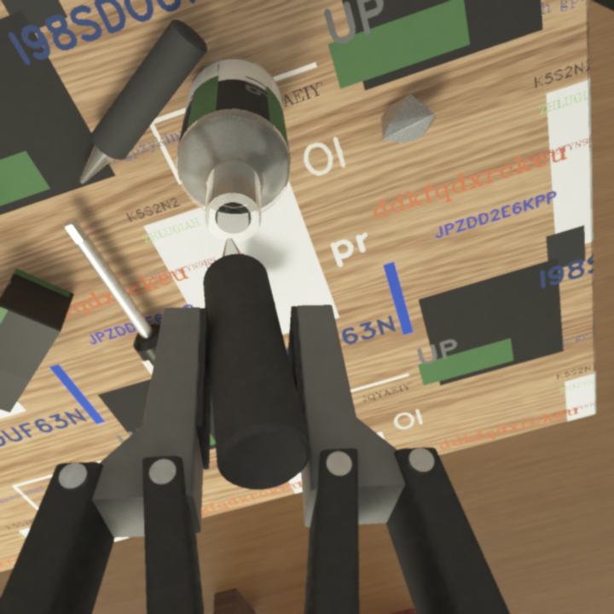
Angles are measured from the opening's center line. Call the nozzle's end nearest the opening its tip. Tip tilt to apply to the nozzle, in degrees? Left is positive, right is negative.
-5.1°

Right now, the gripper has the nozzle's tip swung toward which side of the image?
Left

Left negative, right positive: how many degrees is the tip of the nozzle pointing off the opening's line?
-5.1°

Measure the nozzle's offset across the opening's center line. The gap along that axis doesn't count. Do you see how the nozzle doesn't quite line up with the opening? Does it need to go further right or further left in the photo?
It needs to go further right.

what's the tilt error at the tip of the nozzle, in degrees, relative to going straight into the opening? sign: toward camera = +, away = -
-4.0°
